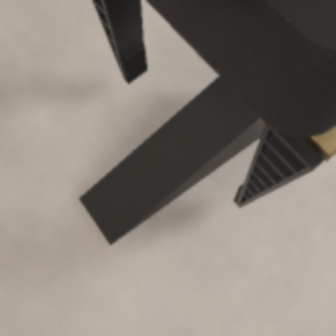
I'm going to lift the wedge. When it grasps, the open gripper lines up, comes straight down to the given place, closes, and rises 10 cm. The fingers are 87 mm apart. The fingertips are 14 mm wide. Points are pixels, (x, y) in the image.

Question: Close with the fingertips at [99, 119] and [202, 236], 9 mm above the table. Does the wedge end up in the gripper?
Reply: Yes
